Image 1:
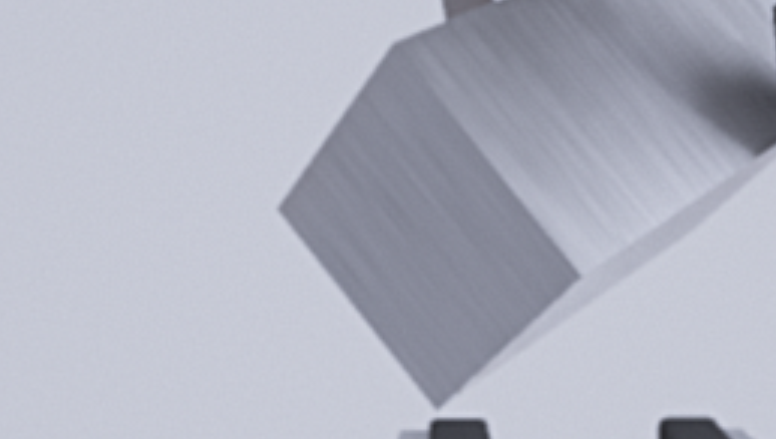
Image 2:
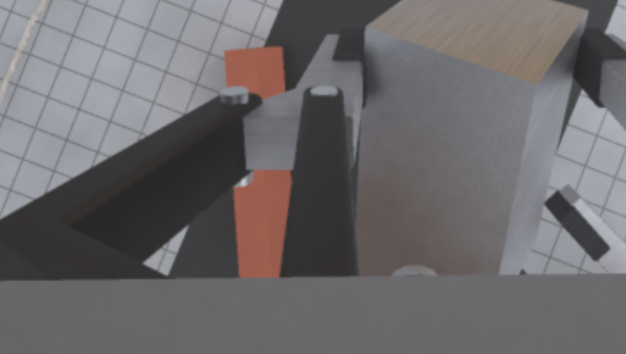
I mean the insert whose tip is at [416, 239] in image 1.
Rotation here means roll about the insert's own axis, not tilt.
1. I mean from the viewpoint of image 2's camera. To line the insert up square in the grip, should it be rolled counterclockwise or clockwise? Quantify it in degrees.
counterclockwise, 30 degrees
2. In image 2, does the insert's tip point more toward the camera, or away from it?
away
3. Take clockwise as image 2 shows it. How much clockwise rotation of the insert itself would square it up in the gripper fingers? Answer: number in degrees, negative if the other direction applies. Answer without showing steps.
-30
